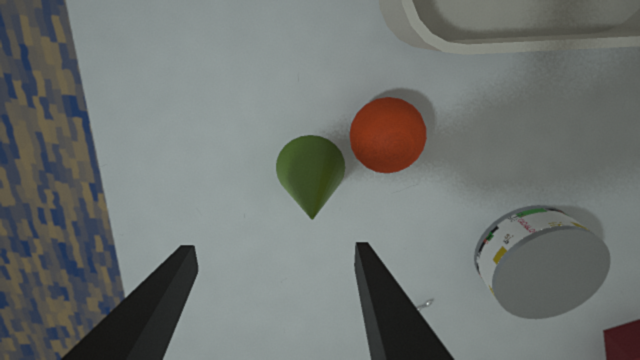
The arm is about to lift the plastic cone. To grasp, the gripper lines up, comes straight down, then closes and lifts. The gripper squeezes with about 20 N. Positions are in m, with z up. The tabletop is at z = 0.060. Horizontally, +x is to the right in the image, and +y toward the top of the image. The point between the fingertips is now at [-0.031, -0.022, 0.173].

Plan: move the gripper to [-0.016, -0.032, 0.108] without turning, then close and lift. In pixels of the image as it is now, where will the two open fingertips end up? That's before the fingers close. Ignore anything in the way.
[255, 202] and [363, 200]

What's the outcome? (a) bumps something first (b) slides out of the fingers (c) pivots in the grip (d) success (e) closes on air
d

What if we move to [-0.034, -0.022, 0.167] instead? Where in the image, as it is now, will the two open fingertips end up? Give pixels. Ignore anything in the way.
[193, 248] and [345, 245]

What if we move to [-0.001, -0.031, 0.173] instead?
[270, 272] and [422, 269]

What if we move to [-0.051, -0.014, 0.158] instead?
[156, 221] and [305, 219]

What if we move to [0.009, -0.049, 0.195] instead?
[293, 346] and [459, 341]
